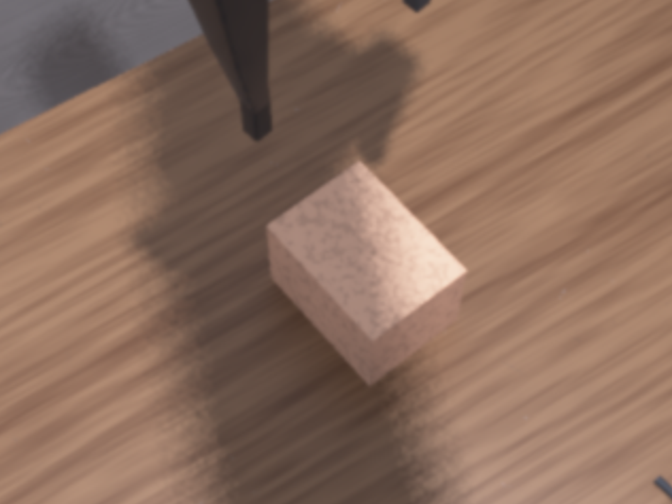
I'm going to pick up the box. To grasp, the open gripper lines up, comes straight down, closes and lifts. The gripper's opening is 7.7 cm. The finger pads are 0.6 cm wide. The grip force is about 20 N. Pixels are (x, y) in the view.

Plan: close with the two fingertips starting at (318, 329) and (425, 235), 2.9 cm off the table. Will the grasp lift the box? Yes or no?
Yes
